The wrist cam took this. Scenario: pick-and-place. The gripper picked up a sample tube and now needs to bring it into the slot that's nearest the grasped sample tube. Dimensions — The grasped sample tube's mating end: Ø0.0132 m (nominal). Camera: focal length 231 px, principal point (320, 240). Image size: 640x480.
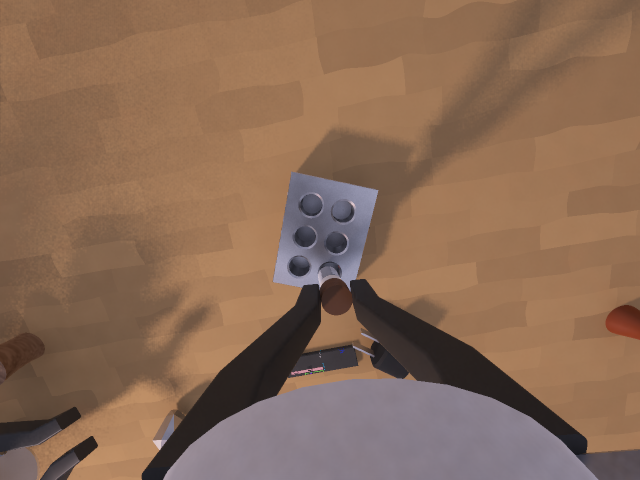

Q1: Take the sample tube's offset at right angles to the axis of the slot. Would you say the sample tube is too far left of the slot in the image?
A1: Yes
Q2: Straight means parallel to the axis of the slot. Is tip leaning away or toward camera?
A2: away
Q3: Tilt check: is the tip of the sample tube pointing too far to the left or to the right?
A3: left
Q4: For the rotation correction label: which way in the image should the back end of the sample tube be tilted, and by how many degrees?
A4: Left, 5.4°
